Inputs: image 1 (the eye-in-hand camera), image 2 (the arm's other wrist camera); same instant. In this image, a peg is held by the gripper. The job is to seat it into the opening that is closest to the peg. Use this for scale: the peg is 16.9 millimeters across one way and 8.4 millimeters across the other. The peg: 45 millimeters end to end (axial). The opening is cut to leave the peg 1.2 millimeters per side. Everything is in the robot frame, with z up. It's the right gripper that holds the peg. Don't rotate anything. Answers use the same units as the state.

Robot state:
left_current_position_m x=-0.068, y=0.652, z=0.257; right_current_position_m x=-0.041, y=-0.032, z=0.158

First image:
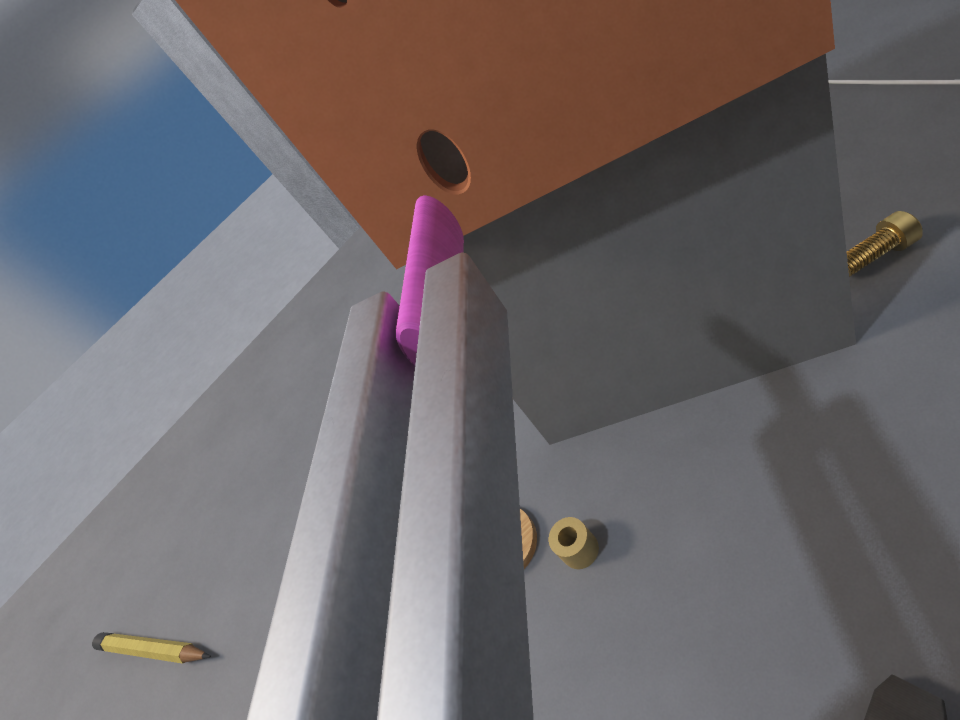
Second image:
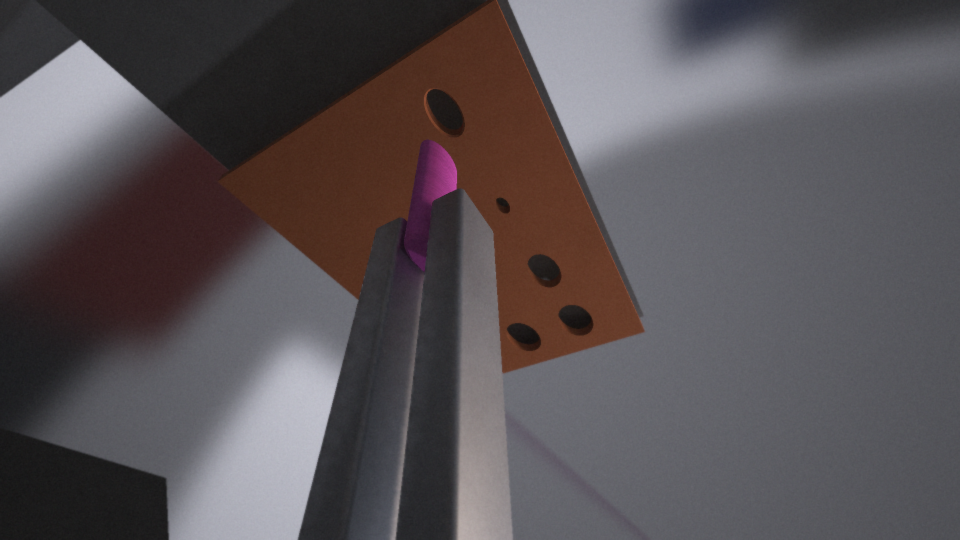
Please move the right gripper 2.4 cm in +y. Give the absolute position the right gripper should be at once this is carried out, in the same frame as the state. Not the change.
x=-0.041, y=-0.008, z=0.158
